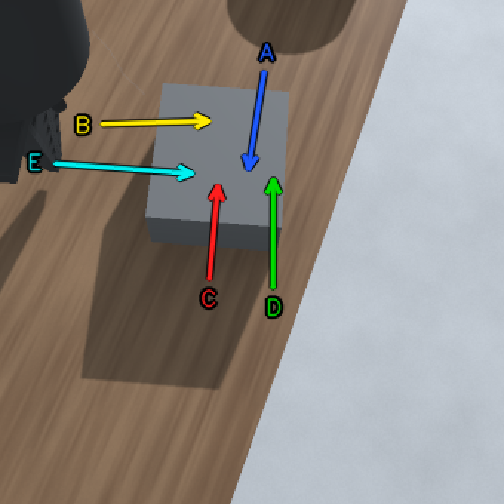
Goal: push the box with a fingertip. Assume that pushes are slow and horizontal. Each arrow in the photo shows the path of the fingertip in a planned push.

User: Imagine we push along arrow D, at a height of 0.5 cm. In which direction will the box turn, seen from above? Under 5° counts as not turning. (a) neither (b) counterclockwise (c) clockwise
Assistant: b
